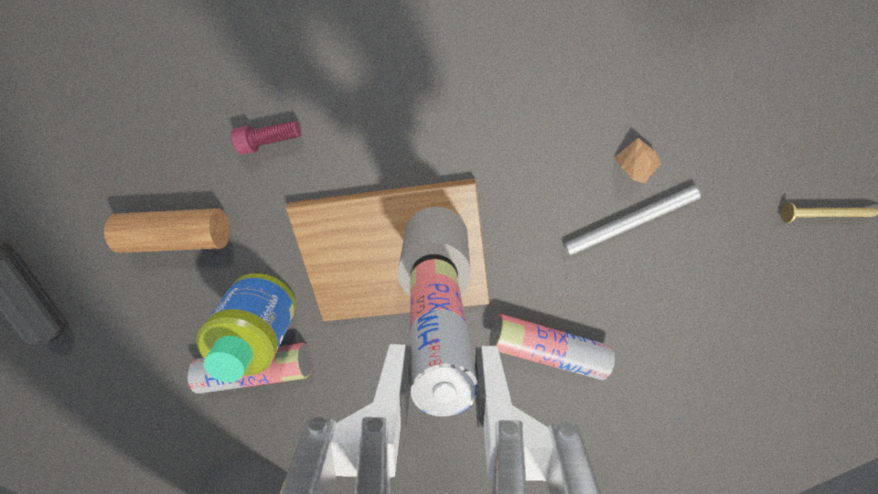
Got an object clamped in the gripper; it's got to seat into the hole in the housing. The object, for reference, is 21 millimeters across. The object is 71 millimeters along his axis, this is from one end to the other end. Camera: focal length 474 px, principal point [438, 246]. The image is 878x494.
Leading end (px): [433, 280]
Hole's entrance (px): [434, 274]
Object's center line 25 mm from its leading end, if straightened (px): [432, 314]
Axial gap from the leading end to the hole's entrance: 5 mm
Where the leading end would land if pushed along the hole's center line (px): [434, 274]
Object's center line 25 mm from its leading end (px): [436, 311]
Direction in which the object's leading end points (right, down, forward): [-0.06, -0.43, 0.90]
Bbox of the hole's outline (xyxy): [410, 254, 458, 294]

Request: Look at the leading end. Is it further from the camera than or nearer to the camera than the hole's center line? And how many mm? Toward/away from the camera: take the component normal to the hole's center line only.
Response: 0 mm

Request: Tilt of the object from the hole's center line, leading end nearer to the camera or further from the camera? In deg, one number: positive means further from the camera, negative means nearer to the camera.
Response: +4

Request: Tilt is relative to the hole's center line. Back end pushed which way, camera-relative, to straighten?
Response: Away from the camera.

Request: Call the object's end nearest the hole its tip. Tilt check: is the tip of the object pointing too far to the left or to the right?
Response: left

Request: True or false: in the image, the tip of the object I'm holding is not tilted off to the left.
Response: False
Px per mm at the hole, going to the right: 2.2
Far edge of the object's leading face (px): [433, 300]
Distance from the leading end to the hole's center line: 0 mm
